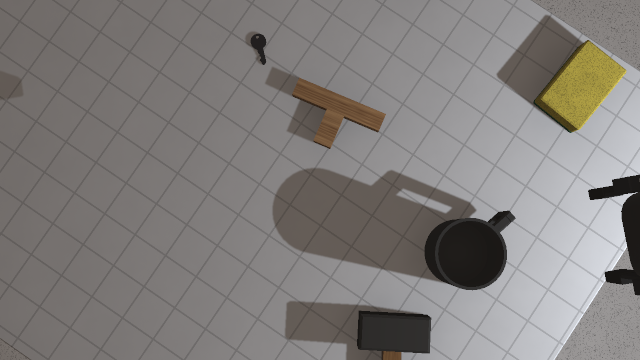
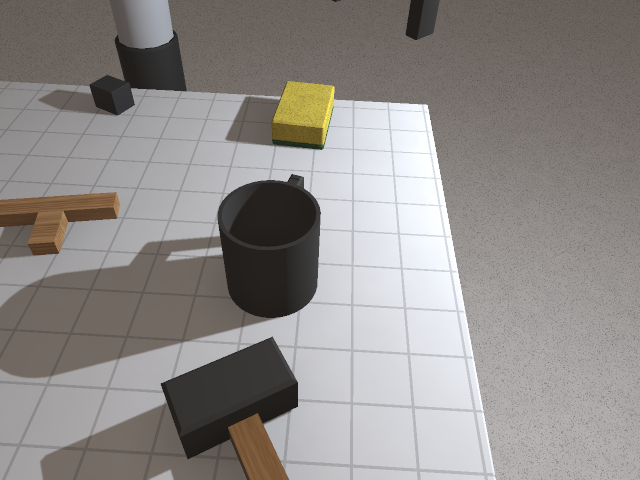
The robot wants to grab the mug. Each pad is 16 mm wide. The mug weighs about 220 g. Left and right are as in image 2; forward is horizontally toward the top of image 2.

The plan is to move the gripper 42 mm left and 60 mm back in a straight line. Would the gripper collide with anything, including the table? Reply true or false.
false
